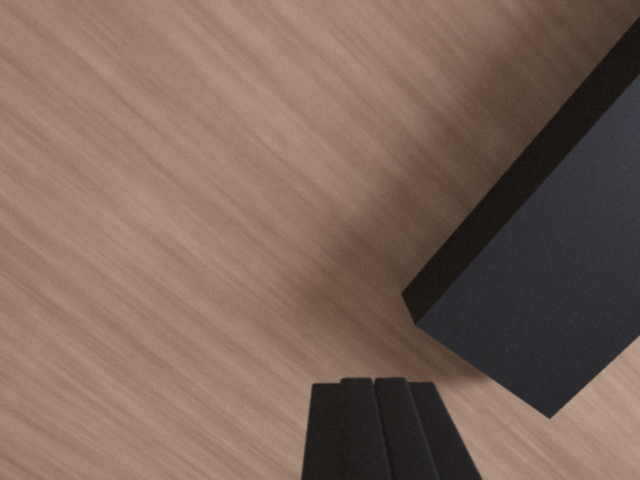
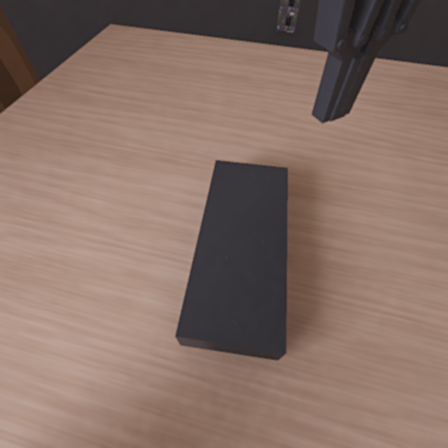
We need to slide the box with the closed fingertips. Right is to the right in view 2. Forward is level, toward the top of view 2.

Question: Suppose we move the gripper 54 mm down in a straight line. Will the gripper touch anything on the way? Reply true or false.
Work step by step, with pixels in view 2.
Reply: Path of the gripper's tip: (330, 113) to (309, 171)
Height above the table: 72 mm to 18 mm
Nothing is in the way.
Answer: false
